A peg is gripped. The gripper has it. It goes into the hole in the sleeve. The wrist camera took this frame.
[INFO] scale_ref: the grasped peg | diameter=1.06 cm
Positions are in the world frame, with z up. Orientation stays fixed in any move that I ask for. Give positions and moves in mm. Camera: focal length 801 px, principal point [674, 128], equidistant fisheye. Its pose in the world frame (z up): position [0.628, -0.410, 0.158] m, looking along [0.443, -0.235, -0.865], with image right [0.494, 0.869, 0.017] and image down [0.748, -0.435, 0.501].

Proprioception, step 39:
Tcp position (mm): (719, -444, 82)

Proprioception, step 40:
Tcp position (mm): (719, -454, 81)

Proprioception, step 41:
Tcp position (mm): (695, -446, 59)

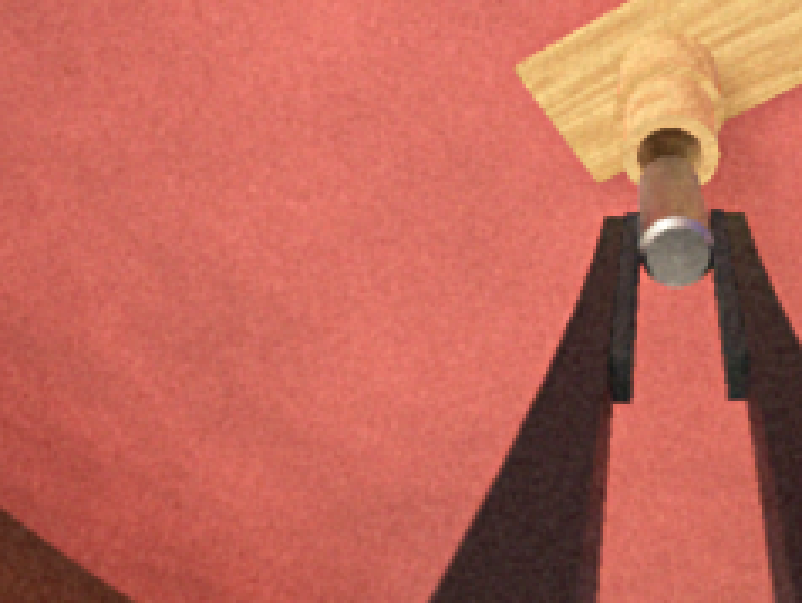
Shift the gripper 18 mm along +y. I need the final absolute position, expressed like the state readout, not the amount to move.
(695, -428, 59)
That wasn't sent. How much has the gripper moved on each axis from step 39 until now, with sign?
(-24, -2, -23)
